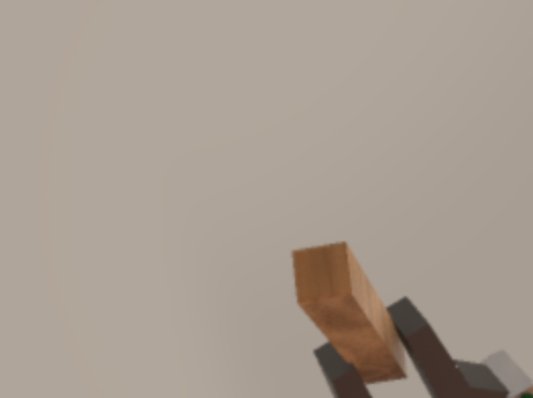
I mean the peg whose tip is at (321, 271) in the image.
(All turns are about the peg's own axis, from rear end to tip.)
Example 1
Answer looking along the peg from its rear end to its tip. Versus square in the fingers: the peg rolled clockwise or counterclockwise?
Counterclockwise
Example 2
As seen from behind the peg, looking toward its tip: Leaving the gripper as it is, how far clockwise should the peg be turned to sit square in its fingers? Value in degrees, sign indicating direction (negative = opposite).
23
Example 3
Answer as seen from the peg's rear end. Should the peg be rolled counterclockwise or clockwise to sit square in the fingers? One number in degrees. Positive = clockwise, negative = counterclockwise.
23
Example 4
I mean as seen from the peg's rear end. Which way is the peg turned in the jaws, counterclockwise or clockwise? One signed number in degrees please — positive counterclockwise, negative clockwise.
23
